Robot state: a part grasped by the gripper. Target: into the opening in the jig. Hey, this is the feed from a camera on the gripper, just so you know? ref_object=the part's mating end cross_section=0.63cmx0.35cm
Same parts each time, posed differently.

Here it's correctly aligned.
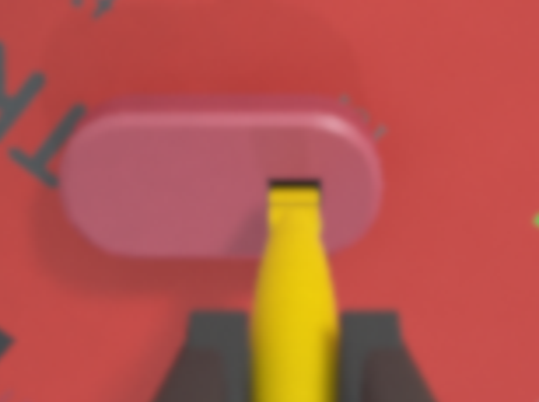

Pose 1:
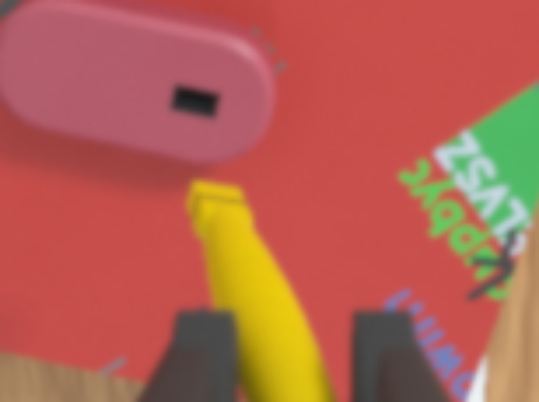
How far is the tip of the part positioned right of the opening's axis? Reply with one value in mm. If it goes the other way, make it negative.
+5
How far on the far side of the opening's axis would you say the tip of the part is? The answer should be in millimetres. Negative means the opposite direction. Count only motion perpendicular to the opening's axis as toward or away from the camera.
+2
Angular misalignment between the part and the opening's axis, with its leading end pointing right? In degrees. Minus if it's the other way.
-13
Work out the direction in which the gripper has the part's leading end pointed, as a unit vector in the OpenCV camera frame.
[-0.22, -0.42, 0.88]
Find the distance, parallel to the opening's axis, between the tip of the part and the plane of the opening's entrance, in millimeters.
29 mm

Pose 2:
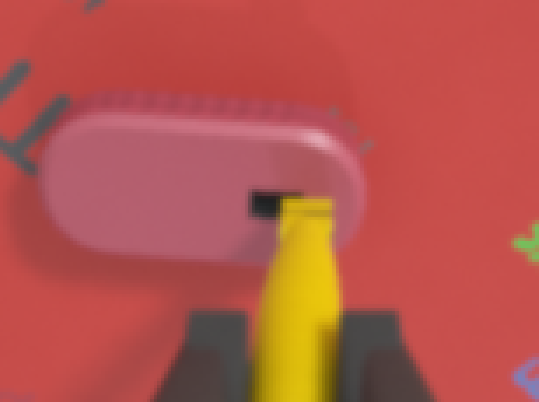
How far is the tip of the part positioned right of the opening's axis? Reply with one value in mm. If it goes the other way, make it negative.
+4
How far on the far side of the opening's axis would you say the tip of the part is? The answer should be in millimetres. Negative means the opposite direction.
0
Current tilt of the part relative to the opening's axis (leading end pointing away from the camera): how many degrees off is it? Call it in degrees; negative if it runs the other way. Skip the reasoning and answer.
+6
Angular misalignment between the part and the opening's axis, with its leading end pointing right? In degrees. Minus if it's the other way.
+2
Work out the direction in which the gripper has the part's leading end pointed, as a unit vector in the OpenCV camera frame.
[0.04, -0.37, 0.93]
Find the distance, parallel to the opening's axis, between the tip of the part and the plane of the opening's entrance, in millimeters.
0 mm

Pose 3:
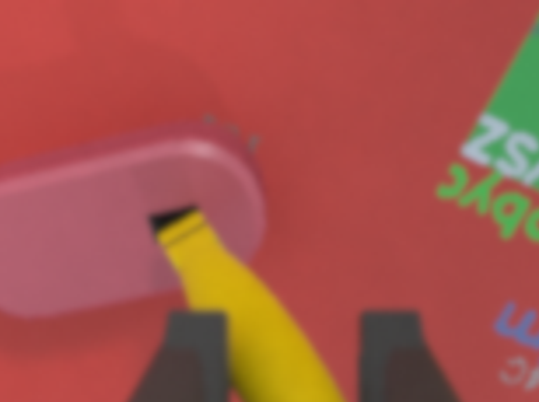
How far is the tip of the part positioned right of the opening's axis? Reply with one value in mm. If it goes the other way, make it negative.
+1
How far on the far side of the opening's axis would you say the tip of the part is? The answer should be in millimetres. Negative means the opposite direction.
0
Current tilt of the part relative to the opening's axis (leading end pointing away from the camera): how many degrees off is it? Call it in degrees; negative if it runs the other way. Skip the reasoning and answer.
+9
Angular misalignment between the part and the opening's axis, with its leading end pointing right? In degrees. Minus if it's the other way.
-16
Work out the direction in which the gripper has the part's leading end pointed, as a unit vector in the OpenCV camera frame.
[-0.30, -0.29, 0.91]
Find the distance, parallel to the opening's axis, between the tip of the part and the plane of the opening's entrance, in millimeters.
2 mm

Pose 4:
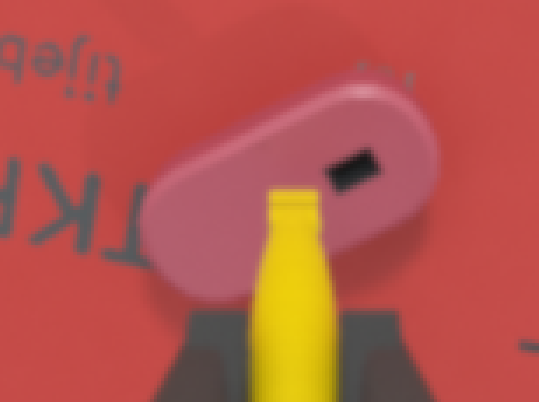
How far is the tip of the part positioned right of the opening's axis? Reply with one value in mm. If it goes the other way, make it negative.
-8
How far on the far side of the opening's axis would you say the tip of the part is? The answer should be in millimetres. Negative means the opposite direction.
+2
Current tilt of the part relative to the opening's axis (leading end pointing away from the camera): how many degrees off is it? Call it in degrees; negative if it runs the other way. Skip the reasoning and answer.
-3
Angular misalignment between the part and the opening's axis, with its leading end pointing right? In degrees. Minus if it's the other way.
-2
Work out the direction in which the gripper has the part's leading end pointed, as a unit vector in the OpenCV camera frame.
[0.00, -0.40, 0.92]
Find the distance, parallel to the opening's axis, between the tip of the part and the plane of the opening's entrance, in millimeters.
6 mm

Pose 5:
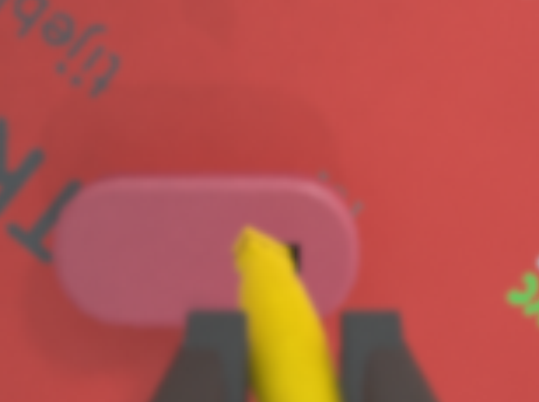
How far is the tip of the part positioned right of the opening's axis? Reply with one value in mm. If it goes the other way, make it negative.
-2
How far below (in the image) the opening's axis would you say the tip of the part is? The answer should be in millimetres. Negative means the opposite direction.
-4
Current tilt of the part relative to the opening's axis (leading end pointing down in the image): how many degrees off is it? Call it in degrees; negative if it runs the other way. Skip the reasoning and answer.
-5
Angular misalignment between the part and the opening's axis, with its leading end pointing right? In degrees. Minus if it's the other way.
-6
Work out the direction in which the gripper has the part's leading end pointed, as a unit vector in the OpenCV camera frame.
[-0.10, -0.24, 0.97]
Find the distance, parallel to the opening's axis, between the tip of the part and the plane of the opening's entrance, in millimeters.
Hard to tell from nearly end-on: roughly 0 to 17 mm. A side view would help.

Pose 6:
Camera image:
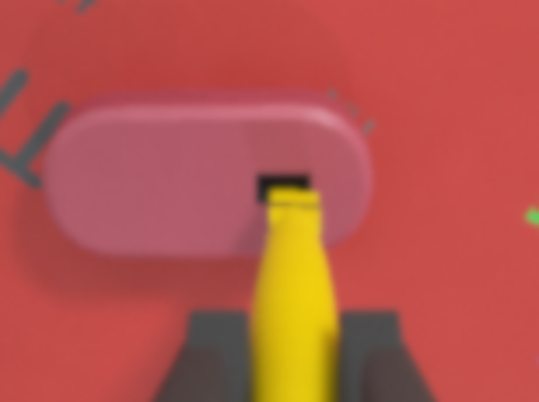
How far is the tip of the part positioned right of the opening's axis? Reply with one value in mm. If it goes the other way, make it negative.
+1
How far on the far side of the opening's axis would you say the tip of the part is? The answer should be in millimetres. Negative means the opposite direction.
+2
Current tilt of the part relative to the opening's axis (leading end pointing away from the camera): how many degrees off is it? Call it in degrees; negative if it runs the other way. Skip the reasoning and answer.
-2
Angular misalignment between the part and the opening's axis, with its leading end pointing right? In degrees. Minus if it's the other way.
+2
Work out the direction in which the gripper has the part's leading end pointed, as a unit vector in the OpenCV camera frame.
[0.00, -0.40, 0.92]
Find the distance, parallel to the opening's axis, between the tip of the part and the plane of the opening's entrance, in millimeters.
0 mm

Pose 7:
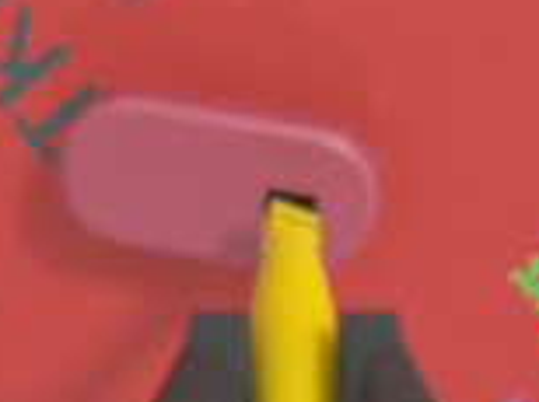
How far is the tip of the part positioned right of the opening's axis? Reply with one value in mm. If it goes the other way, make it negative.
0
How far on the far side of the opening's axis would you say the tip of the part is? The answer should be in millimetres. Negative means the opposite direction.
0
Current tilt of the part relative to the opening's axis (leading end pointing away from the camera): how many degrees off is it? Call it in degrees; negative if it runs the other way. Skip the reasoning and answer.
0
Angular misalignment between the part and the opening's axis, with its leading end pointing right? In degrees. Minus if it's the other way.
0
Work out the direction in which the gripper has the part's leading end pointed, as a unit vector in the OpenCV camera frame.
[-0.01, -0.34, 0.94]
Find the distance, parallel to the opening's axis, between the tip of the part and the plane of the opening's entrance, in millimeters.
4 mm
